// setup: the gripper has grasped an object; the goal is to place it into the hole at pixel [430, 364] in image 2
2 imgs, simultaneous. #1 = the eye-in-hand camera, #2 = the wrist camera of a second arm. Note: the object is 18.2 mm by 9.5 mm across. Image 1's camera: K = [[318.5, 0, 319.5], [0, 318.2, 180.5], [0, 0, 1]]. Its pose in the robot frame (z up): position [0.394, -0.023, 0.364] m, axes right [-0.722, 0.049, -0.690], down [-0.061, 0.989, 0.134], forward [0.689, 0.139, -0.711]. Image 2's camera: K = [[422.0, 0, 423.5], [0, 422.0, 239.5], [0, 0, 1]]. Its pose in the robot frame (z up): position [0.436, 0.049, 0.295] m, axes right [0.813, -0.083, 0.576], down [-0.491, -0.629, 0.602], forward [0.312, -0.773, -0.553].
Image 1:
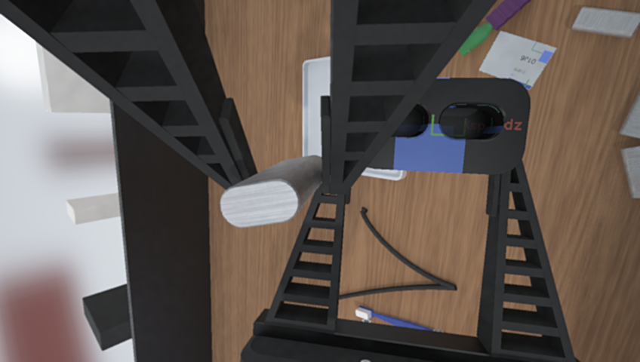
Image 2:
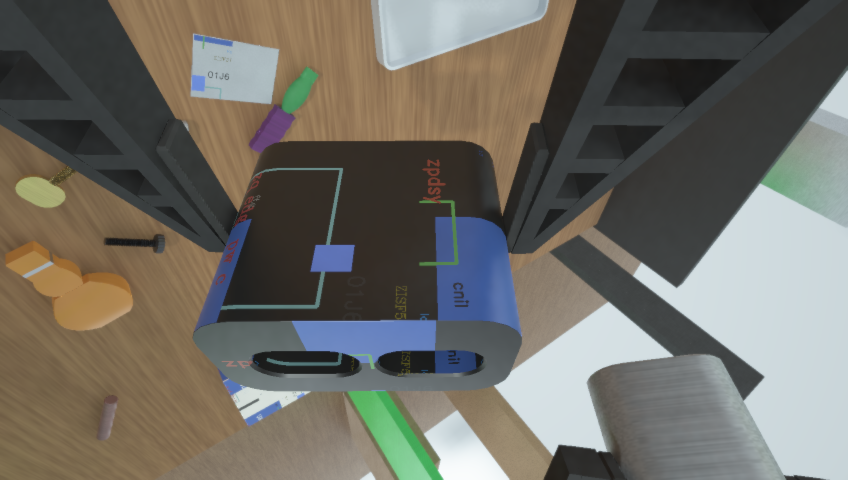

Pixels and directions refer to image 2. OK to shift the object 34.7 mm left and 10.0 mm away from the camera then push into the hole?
Not yet. Tilt the object's back end 2.2° left and 3.0° away from the camera, pivoting on its tip. Twist it 12.5° clockwise, as seen from its back end. Then make that move, and push it straight in.
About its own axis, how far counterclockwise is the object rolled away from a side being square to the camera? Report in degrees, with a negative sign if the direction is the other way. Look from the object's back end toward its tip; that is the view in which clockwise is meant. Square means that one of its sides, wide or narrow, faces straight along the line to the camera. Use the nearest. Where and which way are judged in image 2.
-17.4
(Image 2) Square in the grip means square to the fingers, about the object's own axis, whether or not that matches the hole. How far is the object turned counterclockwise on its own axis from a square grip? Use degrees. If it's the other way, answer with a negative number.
+10.0
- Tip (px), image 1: (302, 171)
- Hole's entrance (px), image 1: (398, 120)
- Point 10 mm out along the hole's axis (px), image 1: (401, 118)
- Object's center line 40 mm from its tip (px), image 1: (259, 203)
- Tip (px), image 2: (651, 372)
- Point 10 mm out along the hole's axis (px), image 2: (431, 419)
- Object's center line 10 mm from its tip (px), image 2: (682, 447)
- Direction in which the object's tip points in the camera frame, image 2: [-0.03, -0.74, 0.68]
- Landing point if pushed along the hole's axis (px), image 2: (631, 317)
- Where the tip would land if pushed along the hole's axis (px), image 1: (307, 168)
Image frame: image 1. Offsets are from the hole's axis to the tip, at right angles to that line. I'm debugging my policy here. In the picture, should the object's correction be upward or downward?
Upward
